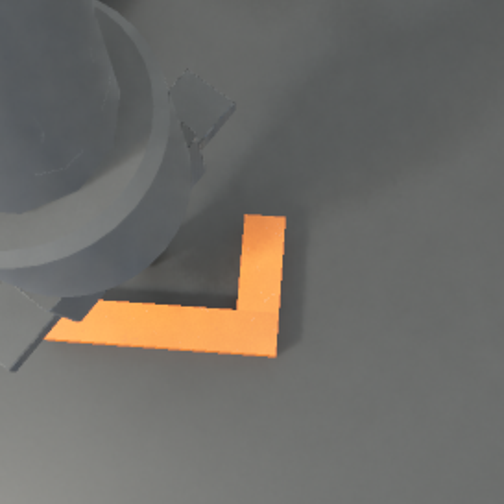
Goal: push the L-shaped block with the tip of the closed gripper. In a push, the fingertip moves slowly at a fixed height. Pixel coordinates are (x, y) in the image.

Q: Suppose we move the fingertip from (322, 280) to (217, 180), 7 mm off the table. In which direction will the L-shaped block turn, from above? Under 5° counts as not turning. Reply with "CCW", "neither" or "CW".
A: CCW
